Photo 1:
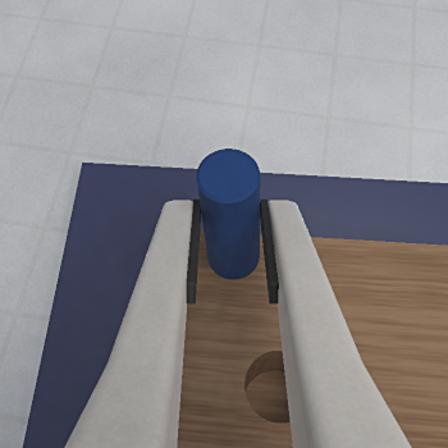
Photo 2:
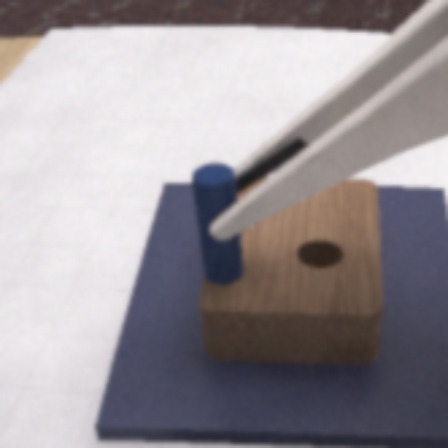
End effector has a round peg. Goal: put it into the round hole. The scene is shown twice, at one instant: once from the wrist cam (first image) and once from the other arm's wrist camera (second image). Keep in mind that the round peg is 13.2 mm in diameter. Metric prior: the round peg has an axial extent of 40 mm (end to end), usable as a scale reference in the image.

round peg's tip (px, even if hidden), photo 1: (233,256)
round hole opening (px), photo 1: (279,385)
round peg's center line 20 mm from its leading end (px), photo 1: (231,219)
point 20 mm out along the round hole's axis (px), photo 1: (285,362)
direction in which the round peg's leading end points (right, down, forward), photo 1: [0.04, 0.56, 0.83]
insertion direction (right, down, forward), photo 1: [0.01, 0.54, 0.84]
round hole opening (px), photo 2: (319,253)
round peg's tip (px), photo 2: (224,273)
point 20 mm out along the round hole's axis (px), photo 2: (320,205)
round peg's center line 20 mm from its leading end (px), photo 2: (218,225)
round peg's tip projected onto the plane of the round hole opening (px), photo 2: (224,274)
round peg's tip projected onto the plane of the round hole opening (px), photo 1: (233,256)

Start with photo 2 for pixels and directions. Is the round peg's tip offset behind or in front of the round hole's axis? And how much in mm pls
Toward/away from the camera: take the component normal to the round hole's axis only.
9.9 mm in front

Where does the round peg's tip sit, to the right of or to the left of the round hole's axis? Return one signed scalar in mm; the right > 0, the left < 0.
-31.9

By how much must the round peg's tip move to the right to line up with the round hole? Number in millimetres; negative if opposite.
+31.9

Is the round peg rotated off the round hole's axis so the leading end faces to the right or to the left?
right

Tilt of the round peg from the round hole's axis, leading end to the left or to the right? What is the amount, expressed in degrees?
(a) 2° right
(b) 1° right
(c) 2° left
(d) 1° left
a

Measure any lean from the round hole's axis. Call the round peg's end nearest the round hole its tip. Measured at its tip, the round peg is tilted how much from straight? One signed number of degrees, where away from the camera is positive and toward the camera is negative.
+2°

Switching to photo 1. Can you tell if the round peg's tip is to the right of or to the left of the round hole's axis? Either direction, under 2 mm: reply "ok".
left

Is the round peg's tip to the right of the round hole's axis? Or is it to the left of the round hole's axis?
left

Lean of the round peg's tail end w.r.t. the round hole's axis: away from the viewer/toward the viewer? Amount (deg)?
1° away
